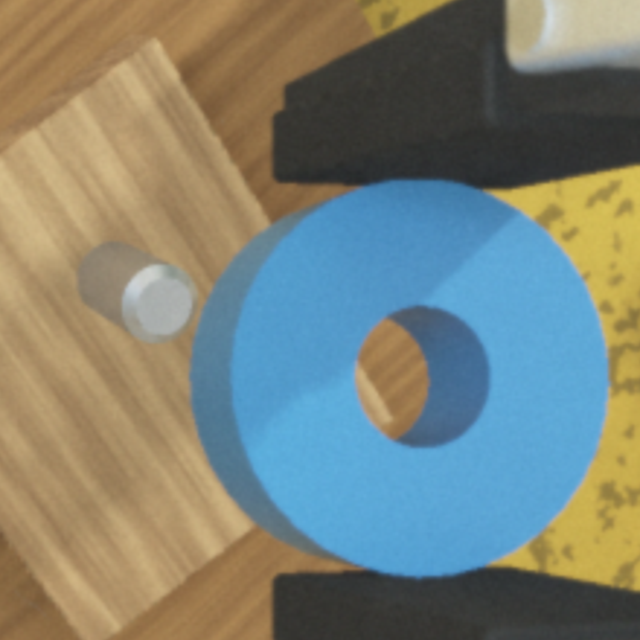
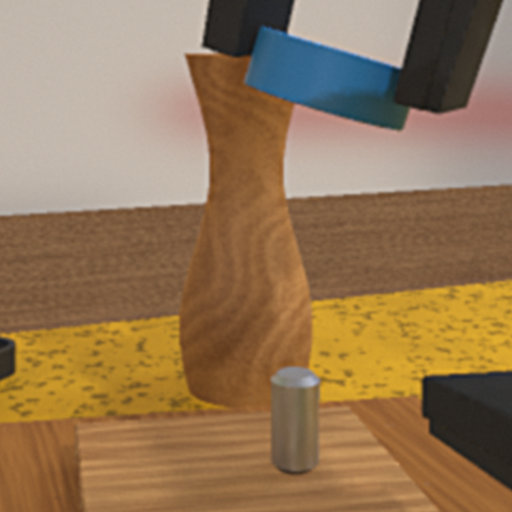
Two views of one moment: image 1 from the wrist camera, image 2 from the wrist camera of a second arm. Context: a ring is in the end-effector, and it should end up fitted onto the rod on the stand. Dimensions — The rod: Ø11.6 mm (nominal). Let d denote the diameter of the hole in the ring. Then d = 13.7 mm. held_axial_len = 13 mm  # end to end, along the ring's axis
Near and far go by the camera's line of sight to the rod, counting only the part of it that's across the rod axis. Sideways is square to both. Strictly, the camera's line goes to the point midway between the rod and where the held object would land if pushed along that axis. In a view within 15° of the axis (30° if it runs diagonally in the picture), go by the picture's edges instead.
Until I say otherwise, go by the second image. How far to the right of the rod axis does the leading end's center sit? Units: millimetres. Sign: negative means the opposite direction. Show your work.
Leading end at [323, 106], rod at [295, 372]
Gap along the axis ≈ 63.7 mm
Pushed straight on, it lands at [319, 372]
Its miss has a component of 23.8 px to the right
Scale that way ≈ 4.2 px/mm
Offset = 23.8 / 4.2 = 5.7 mm
Final answer: 5.7
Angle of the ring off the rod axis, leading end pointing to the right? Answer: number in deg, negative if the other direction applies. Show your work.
Leading end at [323, 106]
10 mm back along its center line: [336, 64]
If it were straight, that would be at [323, 62]
The difference has a component of 12.3 px to the right
At about 4.38 px/mm, that's 12.3 / 4.38 = 2.8 mm
Its tail end leans asin(2.8 / 10) = 16° that way, so its leading end points to the left
Final answer: -16
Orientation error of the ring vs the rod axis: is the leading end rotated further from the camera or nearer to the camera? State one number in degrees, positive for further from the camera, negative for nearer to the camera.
1
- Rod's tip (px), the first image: [164, 306]
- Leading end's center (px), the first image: [366, 380]
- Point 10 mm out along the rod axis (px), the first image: [191, 320]
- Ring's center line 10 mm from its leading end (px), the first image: [407, 378]
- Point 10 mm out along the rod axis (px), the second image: [295, 332]
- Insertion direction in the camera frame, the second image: [0.00, 0.99, 0.12]
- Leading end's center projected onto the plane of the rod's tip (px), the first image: [148, 271]
